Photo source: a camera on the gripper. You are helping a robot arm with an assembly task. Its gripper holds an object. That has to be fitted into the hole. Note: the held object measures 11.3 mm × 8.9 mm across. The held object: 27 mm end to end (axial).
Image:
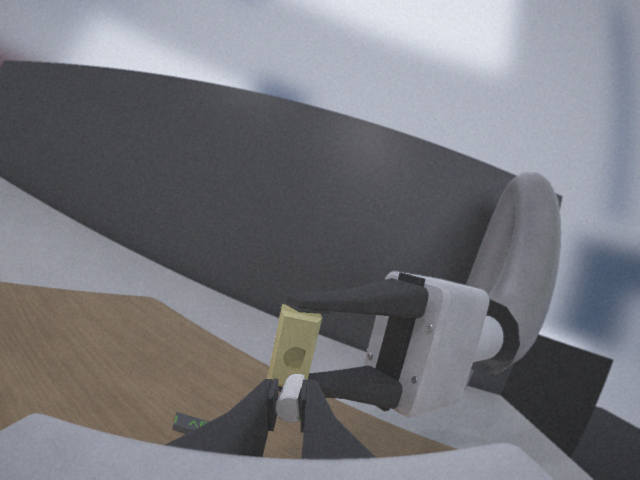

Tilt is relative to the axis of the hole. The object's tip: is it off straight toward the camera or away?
Away, by 3.9°.
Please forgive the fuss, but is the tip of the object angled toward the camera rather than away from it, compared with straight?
No
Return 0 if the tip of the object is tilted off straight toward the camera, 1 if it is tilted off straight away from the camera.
1
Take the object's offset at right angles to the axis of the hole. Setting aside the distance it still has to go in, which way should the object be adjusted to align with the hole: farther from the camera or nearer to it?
Nearer
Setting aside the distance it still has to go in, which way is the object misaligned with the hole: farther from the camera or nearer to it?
Farther
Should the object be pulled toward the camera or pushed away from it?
pulled
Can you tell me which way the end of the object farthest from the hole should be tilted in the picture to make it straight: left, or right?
Right
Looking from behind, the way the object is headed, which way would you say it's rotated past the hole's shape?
Counterclockwise.
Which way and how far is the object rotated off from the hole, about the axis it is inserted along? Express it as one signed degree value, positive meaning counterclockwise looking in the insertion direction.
+16.9°
